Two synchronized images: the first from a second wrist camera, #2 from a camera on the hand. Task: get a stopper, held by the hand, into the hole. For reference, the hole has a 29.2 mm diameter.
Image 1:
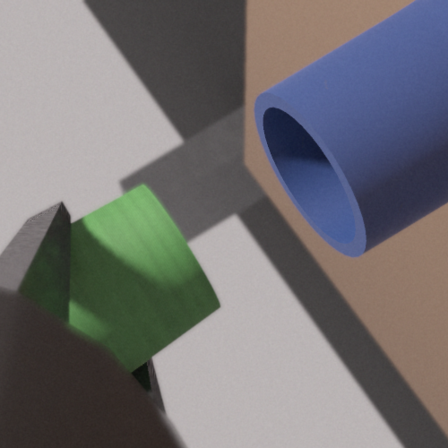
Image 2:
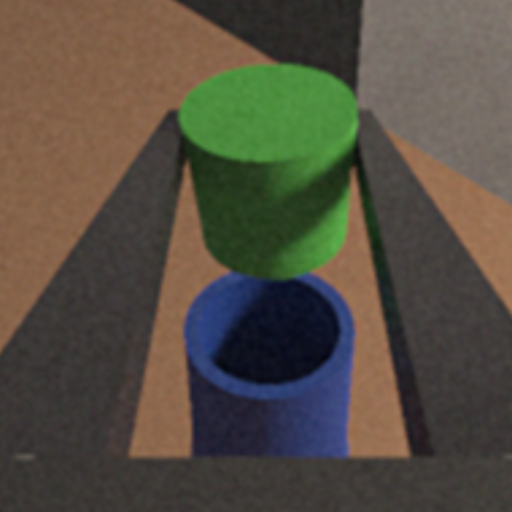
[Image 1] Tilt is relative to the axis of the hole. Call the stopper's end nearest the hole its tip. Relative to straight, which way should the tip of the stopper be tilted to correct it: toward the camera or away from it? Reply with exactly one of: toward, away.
away

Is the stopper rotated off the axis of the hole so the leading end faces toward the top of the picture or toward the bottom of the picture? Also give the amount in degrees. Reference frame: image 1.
up, 1.2°

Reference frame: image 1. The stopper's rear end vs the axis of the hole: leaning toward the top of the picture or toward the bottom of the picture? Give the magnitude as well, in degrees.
down, 1.2°
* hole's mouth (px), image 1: (307, 176)
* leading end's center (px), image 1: (181, 246)
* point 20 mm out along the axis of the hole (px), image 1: (215, 231)
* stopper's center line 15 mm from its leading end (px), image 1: (112, 289)
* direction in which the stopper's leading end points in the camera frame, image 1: [0.85, -0.53, -0.02]
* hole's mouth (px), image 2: (269, 326)
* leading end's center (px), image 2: (274, 228)
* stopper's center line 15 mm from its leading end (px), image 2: (271, 164)
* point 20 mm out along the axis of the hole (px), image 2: (269, 256)
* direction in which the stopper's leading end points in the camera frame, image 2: [0.04, 0.84, 0.54]
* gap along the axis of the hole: 27 mm
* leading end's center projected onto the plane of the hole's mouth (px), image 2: (273, 325)
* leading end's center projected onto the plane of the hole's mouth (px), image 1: (304, 171)
